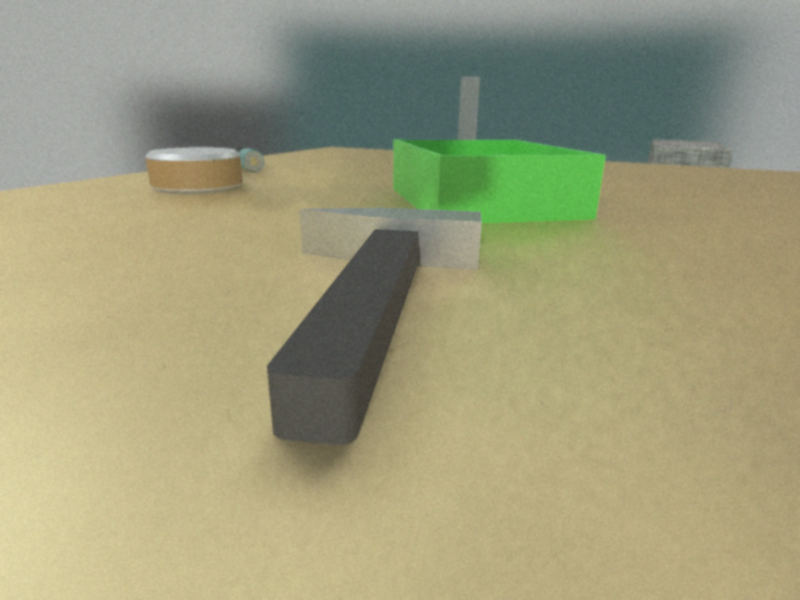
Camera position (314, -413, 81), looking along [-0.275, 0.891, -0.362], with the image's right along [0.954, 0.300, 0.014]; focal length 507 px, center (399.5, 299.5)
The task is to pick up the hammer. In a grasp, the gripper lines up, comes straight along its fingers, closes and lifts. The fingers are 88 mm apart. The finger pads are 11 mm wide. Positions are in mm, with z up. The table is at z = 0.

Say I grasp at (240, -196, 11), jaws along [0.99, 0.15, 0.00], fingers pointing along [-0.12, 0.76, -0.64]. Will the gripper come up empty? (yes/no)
no
